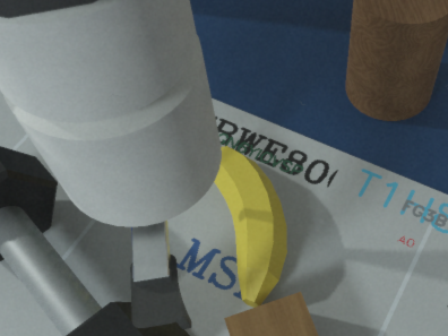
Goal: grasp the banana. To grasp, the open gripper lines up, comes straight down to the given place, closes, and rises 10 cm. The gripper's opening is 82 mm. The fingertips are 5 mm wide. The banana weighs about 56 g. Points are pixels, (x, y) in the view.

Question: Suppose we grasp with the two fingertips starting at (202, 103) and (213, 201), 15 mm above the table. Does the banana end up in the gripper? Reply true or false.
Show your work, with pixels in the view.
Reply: Way in: clear.
The fingers overlap it by 6 mm from their tips.
They only catch its edge, so the first finger pushes it aside.
Answer: false
